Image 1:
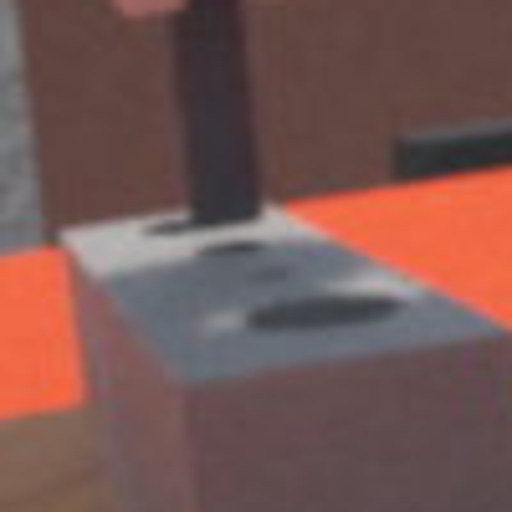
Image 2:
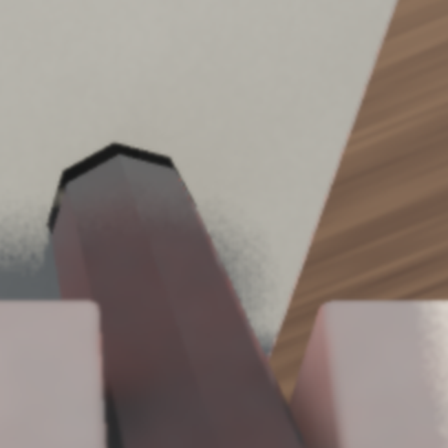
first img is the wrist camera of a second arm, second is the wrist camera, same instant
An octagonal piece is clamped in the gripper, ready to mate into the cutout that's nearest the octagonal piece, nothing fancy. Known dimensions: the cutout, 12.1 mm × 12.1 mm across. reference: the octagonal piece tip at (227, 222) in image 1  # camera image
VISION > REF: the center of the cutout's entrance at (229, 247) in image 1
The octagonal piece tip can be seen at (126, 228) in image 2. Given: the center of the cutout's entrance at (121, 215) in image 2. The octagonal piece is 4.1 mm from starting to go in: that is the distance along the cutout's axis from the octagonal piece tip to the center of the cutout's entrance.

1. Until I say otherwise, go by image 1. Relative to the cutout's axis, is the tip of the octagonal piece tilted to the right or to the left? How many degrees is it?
0.1° right

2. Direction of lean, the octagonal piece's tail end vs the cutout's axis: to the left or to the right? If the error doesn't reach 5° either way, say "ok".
ok

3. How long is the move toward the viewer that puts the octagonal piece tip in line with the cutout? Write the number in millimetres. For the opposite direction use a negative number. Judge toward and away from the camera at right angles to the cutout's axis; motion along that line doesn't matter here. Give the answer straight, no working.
+0.1

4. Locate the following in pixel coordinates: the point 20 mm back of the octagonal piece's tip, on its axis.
(213, 102)

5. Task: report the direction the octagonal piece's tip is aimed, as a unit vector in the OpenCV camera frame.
[0.09, 0.95, 0.31]

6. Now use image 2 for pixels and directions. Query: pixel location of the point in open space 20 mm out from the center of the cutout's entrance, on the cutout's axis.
(144, 290)

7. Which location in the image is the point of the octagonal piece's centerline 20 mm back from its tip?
(150, 306)

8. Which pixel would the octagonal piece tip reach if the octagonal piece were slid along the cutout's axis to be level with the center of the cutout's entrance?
(122, 214)

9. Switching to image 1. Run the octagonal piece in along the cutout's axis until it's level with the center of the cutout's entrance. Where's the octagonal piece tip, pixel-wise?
(230, 246)
